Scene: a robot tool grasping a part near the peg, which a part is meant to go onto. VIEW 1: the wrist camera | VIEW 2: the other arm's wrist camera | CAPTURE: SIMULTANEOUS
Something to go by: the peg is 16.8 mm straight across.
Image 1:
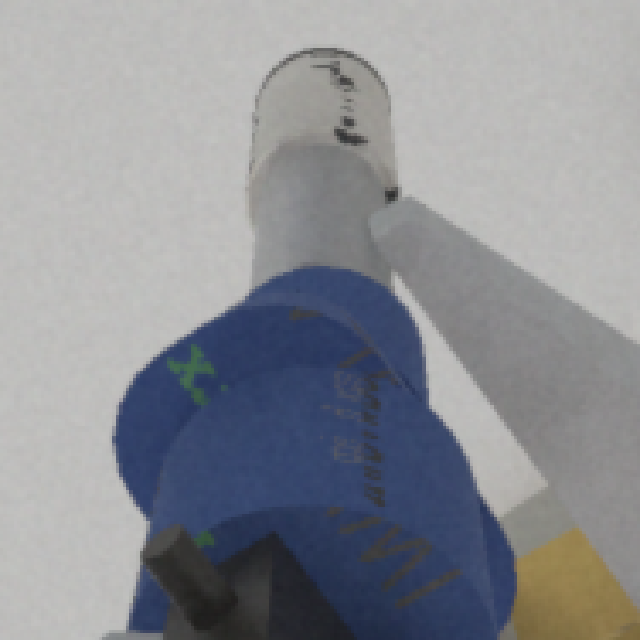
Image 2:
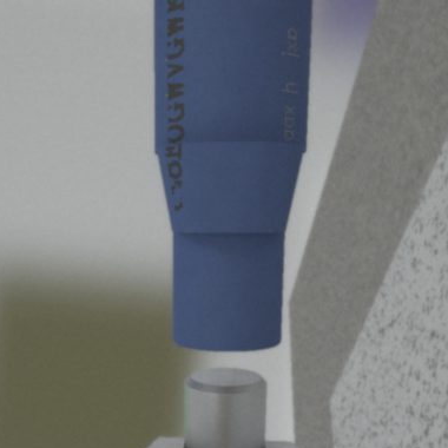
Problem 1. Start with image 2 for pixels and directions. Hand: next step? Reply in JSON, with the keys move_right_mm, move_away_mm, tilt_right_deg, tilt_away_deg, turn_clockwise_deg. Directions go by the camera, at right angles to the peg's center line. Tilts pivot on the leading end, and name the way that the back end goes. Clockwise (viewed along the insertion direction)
{"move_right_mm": 0.0, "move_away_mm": 0.0, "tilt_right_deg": 0, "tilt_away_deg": -1, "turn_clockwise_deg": 0}
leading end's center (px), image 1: x=321, y=361
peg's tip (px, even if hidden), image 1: x=321, y=336
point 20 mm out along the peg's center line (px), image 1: x=320, y=411
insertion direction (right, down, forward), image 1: [0.11, -0.40, 0.91]
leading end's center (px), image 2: x=226, y=341
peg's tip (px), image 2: x=225, y=376
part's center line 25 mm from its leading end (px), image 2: x=228, y=213
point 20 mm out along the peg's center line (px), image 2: x=227, y=278
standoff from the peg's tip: 7 mm
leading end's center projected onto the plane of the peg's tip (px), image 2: x=226, y=376
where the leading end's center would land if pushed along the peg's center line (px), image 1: x=321, y=336
